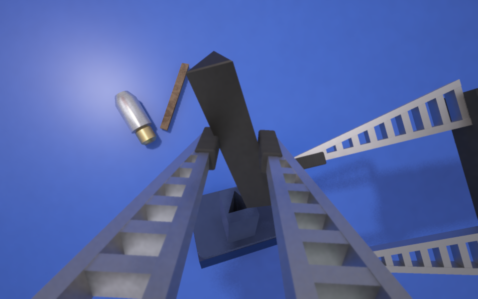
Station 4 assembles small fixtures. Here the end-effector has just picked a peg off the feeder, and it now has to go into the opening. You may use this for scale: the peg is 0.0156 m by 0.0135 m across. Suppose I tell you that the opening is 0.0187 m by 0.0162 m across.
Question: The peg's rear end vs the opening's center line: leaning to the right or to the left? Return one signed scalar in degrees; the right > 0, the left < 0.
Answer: -19
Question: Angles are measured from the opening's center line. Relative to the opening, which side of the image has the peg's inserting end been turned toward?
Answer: Right
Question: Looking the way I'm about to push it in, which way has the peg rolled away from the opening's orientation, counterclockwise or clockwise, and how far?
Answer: Clockwise, 20°.
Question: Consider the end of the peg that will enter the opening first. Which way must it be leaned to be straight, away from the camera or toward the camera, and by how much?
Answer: Away from the camera, 6°
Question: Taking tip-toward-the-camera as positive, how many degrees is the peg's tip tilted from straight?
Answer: 6 degrees
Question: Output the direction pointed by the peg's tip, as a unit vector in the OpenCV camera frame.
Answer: [0.28, 0.72, 0.64]
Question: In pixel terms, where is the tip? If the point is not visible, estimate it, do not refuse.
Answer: (261, 199)
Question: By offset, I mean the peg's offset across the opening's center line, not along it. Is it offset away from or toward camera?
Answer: Toward
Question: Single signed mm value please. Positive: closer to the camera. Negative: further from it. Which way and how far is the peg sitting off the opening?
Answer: 19
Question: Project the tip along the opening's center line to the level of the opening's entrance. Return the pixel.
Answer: (254, 231)
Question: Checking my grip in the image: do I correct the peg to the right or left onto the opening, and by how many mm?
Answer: Left, 13 mm
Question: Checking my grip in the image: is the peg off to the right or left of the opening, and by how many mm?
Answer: Right, 13 mm
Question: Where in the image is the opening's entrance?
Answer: (238, 203)
